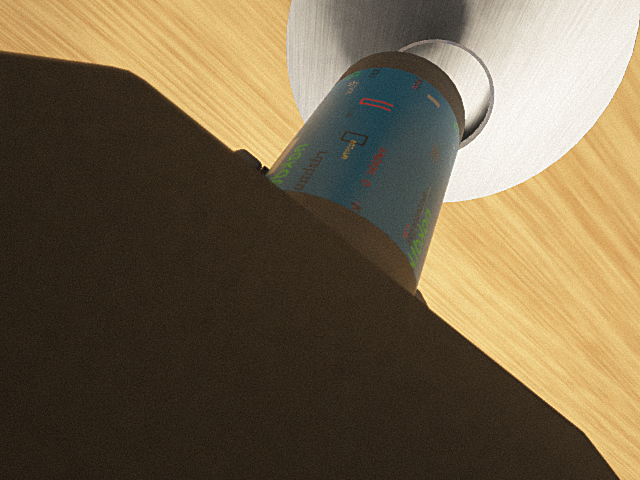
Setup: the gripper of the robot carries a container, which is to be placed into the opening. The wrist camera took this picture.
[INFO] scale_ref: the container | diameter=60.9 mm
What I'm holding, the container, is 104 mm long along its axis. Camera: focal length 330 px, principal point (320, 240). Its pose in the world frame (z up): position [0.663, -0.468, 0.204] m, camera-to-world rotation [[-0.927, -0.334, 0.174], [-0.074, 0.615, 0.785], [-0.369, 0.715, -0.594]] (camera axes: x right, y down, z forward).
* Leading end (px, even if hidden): (394, 120)
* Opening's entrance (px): (427, 106)
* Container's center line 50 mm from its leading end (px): (356, 193)
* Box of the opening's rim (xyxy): [372, 44, 490, 154]
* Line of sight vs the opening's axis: 27°
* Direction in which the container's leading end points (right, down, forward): [0.40, -0.74, 0.54]
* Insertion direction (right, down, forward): [0.37, -0.71, 0.59]
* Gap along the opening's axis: 42.1 mm
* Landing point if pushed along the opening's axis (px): (412, 80)
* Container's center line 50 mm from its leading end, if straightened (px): (362, 188)

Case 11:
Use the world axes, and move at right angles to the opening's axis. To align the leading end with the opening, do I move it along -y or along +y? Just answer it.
+y

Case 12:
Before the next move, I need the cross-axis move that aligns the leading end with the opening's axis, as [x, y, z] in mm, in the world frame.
[-11.5, 11.2, 0.0]

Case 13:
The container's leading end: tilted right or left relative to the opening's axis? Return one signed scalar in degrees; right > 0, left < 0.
+2

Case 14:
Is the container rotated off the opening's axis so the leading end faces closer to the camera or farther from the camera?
Closer

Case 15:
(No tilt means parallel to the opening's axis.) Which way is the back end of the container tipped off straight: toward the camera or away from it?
The back end is tipped away from the camera.

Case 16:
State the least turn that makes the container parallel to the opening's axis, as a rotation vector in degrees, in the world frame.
[4, -2, 0]

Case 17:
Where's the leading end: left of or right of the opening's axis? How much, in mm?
Left, 12.3 mm

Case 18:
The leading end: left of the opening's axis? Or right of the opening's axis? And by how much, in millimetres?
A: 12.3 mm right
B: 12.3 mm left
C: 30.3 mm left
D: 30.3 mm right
B

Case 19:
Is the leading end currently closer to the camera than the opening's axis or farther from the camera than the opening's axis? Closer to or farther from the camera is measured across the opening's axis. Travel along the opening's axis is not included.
Closer

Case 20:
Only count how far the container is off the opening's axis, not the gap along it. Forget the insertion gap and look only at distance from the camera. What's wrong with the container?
Too close to the camera.
